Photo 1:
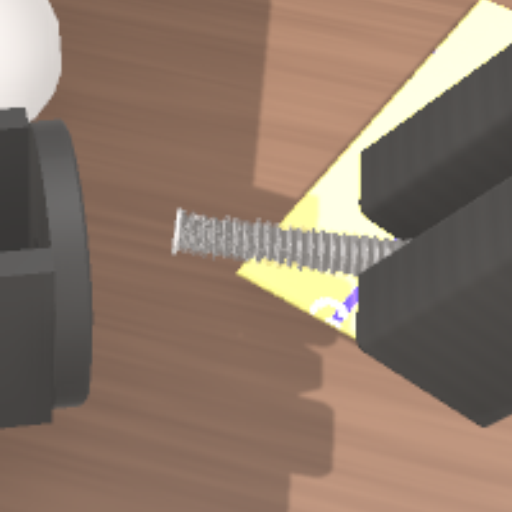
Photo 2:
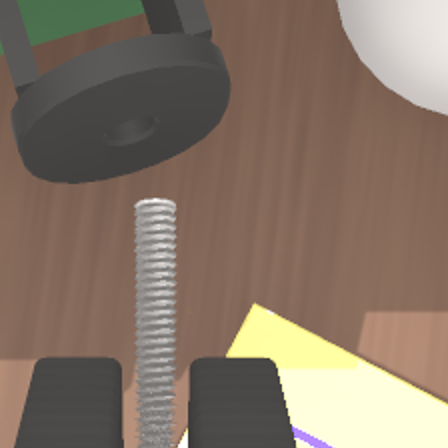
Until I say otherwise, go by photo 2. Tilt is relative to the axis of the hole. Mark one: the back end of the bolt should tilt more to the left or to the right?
right
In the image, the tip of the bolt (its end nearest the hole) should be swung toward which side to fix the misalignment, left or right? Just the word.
left
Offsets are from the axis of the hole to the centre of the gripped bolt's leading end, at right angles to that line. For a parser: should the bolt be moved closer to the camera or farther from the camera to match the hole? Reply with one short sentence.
It should be moved farther from the camera.
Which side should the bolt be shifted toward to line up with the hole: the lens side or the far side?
the far side
